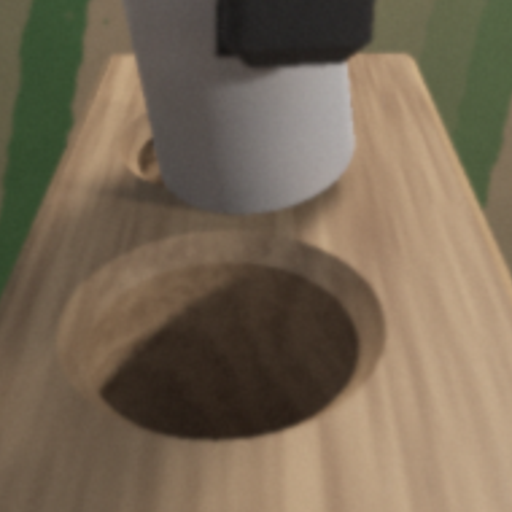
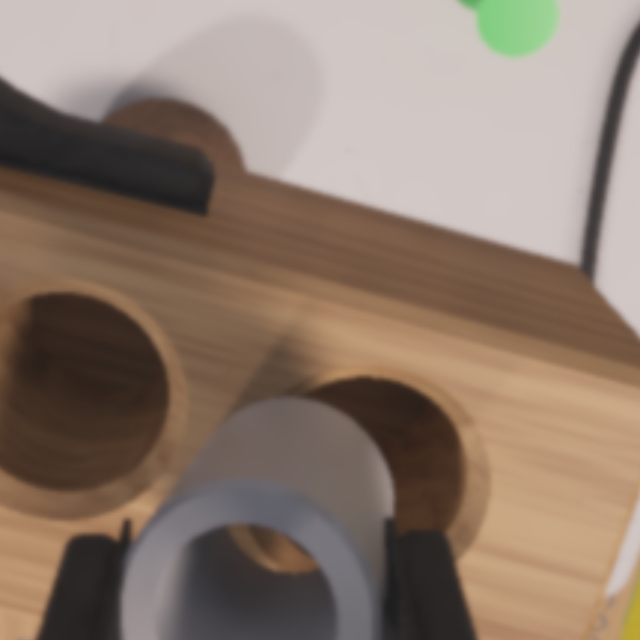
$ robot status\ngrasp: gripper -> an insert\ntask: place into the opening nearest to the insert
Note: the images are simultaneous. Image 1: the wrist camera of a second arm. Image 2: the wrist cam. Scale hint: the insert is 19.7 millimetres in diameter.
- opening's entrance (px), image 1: [233, 138]
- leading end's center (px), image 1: [256, 148]
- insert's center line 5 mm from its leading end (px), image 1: [249, 107]
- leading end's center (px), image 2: [291, 500]
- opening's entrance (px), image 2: [365, 484]
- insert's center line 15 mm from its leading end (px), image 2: [265, 566]
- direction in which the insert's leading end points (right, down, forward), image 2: [0.12, 0.03, 0.99]
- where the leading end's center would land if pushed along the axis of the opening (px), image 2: [291, 489]
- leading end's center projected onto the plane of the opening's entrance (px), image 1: [256, 168]

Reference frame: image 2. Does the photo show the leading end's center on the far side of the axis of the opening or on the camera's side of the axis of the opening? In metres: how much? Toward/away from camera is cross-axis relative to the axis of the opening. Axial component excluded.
0.0002 m to the far side

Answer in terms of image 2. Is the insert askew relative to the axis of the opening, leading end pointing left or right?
right

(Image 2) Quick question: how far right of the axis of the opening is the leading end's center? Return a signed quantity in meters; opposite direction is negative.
-0.0072

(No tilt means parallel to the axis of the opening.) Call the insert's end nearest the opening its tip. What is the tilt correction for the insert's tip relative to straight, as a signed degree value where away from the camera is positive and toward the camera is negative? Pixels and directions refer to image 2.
-9.7°

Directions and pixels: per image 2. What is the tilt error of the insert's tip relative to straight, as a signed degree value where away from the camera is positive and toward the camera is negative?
+9.7°
